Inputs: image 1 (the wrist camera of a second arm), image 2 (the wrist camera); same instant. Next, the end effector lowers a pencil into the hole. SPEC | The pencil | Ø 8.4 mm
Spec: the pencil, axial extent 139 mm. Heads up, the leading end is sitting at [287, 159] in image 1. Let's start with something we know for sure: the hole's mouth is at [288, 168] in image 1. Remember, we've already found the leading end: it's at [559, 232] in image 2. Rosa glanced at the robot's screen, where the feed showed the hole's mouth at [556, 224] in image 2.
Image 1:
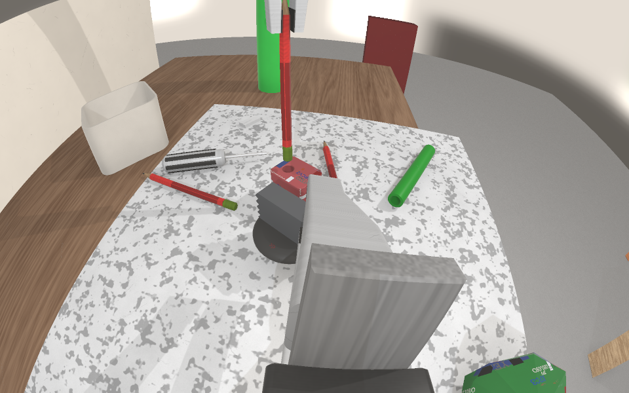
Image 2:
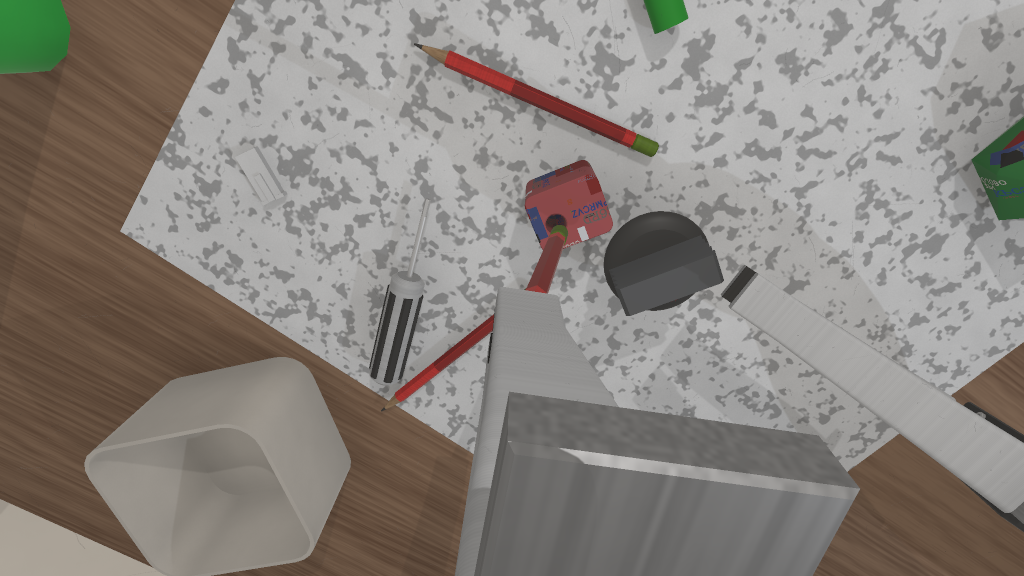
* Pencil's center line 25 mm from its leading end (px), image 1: [286, 133]
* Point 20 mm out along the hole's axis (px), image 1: [287, 150]
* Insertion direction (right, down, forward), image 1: [-0.06, 0.73, 0.68]
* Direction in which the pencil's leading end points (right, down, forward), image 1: [-0.02, 0.82, 0.57]
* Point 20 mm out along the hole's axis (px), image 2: [557, 236]
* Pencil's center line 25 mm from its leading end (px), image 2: [554, 247]
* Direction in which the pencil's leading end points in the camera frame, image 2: [0.18, -0.36, 0.92]
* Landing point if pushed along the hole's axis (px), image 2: [558, 226]
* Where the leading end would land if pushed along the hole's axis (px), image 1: [287, 169]

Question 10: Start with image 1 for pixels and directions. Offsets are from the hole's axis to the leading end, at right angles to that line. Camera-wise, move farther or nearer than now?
Farther

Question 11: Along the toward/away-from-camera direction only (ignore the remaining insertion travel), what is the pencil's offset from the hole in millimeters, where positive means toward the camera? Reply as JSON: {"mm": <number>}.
{"mm": 1.7}

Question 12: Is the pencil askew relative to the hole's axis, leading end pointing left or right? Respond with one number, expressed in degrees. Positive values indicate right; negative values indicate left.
+2

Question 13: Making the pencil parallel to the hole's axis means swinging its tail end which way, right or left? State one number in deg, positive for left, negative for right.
-2

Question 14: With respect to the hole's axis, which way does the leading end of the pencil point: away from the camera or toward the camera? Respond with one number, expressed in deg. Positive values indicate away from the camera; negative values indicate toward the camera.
-8

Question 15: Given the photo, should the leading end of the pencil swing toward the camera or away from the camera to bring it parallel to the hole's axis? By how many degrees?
8° away
